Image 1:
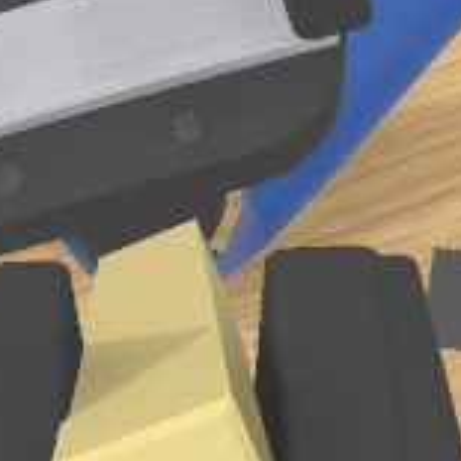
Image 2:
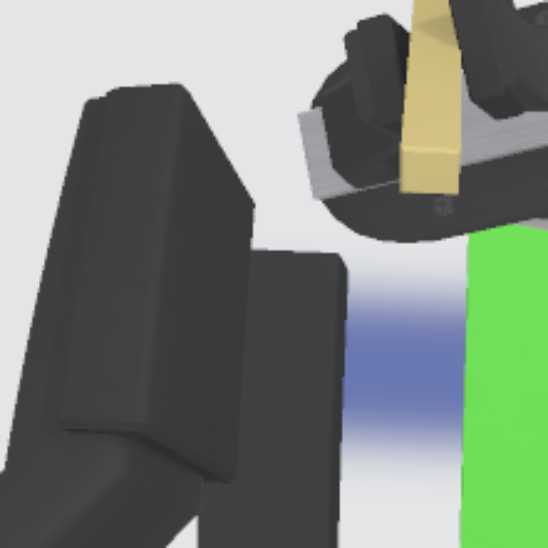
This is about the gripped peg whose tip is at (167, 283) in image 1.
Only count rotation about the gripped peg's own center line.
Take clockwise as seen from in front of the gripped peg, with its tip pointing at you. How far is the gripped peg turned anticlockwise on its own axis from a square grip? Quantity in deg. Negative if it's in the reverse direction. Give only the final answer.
-20
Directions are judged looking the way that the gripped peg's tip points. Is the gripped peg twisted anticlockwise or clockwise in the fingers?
Anticlockwise
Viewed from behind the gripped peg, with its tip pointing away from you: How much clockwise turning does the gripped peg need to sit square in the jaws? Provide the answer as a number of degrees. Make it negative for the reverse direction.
20
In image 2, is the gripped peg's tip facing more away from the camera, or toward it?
Toward
